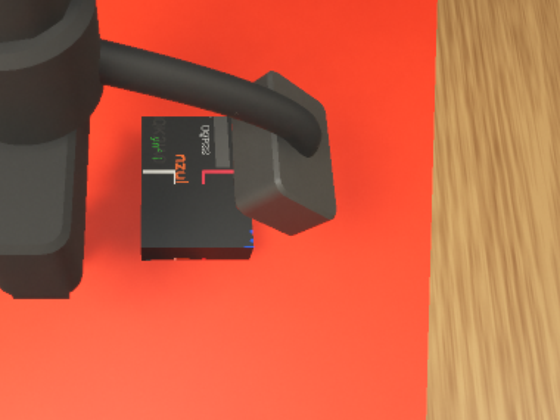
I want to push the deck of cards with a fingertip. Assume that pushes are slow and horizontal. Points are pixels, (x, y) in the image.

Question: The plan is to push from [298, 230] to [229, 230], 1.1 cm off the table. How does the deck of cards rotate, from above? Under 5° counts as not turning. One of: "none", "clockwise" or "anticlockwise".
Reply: clockwise
